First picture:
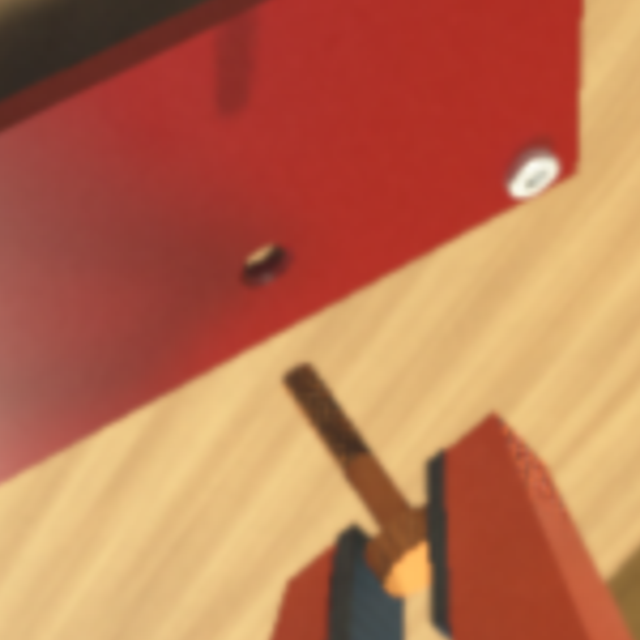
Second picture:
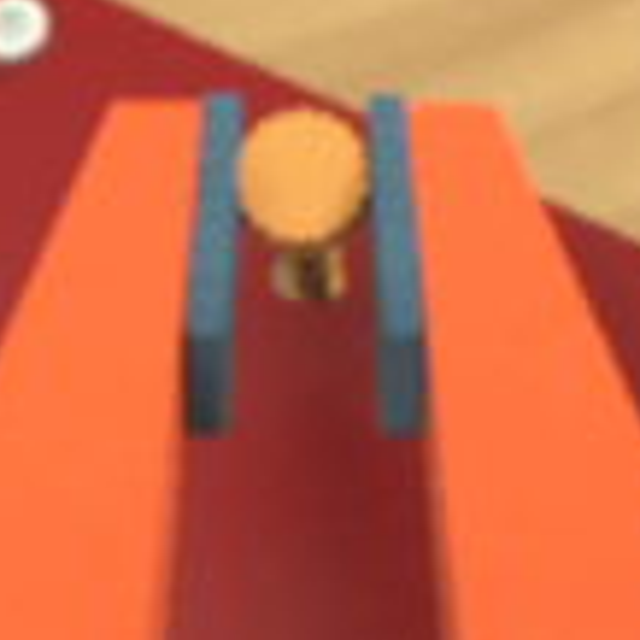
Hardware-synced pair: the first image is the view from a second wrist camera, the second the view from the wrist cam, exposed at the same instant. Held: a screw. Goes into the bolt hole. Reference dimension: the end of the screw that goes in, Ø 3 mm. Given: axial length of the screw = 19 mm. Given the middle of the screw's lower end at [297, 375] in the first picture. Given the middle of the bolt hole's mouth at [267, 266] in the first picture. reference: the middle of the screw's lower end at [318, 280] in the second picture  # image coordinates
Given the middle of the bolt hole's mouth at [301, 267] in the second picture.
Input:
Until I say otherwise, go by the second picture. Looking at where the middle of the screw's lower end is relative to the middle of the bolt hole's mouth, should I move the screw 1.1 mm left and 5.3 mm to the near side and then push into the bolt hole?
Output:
Not yet. That move goes the wrong way. Tilt the screw's tail end 3° right and 3° to the far side, pivoting on its tip. Shift the screw 1.1 mm left and 5.3 mm to the far side. Then push it straight in.
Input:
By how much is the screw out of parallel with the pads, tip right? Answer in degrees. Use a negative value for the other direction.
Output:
+3
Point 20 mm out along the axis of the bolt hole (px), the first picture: [388, 453]
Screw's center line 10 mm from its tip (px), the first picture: [362, 469]
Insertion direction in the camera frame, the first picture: [-0.52, -0.77, 0.36]
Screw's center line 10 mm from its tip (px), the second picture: [310, 229]
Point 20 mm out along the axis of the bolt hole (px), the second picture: [300, 146]
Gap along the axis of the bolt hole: 12.4 mm
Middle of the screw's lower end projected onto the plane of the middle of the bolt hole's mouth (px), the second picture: [317, 348]
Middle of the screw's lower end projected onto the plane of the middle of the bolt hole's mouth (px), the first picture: [222, 258]
